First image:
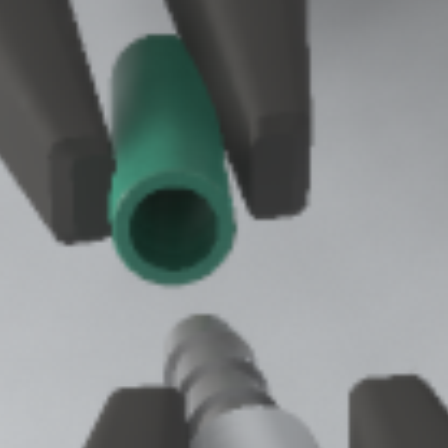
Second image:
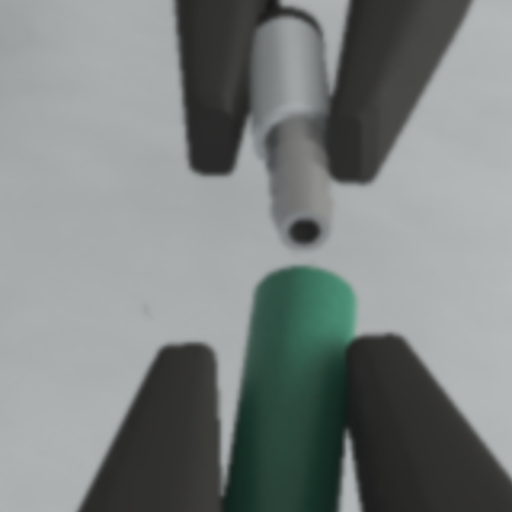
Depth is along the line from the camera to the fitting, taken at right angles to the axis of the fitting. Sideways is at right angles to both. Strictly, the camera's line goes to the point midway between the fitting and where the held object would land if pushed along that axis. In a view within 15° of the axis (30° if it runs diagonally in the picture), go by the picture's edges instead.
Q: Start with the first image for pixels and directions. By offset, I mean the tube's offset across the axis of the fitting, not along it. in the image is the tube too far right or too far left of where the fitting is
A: too far right
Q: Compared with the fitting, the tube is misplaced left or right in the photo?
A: Right
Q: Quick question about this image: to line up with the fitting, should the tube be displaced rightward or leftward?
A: It should be displaced leftward.
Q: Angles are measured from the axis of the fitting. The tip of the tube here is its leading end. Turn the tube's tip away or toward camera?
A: away
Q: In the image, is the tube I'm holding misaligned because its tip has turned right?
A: No
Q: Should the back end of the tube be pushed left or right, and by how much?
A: Left, 6°
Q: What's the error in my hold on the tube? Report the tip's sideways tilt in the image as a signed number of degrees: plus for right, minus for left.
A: -6°
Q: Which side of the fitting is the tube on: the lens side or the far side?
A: the lens side
